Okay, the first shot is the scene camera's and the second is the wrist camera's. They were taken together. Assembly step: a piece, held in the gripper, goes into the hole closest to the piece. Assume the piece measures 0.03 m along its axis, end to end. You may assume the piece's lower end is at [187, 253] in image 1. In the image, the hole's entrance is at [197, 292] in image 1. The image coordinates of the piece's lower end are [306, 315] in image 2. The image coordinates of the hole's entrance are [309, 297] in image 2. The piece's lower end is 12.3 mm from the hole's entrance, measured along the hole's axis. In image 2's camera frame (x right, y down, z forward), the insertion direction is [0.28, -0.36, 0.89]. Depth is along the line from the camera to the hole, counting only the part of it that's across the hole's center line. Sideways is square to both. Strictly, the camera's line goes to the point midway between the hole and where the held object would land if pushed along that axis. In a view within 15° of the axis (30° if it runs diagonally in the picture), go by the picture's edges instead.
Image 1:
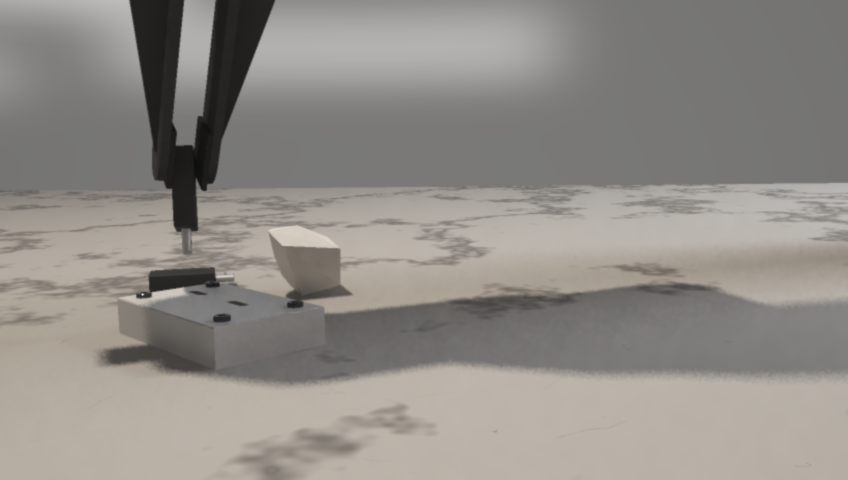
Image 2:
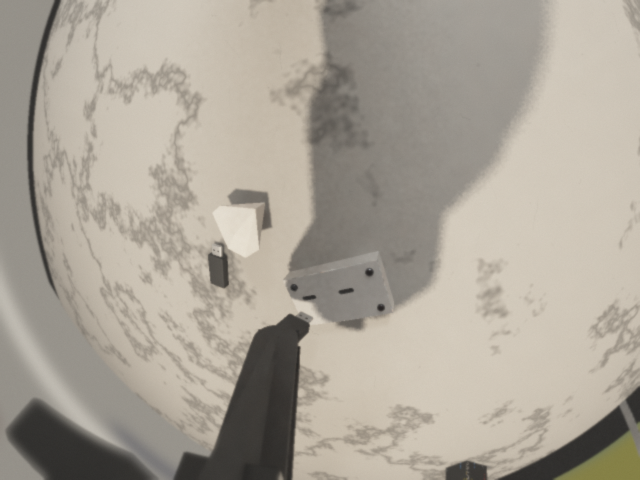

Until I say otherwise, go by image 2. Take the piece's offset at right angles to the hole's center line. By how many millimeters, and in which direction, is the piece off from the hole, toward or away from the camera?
1.3 mm away from the camera
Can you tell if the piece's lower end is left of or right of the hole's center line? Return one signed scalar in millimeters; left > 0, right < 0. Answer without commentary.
-3.4
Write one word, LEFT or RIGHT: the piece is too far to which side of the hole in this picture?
RIGHT
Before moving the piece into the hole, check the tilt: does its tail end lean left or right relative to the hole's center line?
left
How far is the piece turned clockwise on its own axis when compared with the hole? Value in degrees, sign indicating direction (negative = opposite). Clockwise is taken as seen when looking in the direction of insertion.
+30
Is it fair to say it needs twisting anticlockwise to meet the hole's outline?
Yes
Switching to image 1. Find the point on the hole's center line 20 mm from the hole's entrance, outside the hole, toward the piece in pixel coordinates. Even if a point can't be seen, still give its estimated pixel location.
[194, 225]
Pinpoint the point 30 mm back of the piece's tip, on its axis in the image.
[182, 150]
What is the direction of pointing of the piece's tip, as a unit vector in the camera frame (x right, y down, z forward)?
[0.08, 0.99, -0.10]
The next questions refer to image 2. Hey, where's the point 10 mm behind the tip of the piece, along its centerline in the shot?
[296, 325]
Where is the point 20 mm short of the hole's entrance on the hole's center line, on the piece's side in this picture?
[296, 319]
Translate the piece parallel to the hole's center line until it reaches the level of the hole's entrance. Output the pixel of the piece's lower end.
[313, 302]
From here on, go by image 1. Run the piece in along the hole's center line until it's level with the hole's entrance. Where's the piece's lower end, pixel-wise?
[189, 295]
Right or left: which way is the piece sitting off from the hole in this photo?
left
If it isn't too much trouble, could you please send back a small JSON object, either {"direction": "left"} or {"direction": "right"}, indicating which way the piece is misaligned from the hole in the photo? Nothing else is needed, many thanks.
{"direction": "left"}
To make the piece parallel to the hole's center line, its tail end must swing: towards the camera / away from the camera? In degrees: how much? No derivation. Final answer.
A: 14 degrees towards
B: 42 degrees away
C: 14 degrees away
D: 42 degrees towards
A
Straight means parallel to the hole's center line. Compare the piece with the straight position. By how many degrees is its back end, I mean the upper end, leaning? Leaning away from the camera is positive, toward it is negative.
+14°
